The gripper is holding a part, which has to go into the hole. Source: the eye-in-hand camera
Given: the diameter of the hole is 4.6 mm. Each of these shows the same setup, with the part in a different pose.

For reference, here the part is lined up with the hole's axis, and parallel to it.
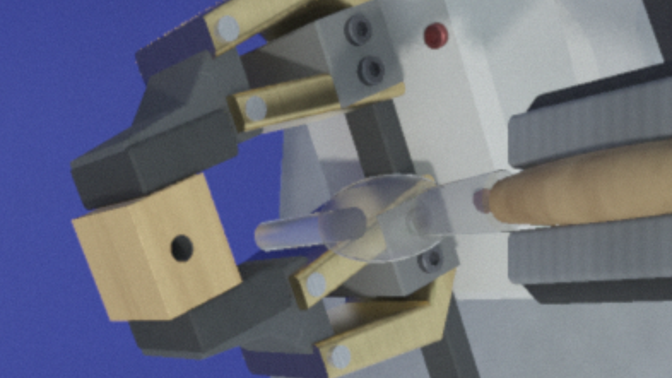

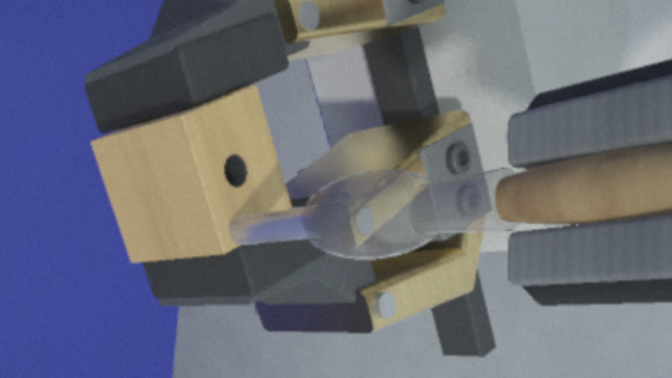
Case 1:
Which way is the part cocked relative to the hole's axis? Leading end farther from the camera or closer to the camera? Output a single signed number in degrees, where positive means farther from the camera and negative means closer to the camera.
1

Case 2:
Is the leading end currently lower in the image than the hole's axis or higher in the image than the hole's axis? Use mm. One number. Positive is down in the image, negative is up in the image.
8.8

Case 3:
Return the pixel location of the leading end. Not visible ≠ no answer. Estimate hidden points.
(238, 230)

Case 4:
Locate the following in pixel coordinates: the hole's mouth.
(235, 170)

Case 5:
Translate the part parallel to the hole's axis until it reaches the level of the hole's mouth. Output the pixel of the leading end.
(237, 230)
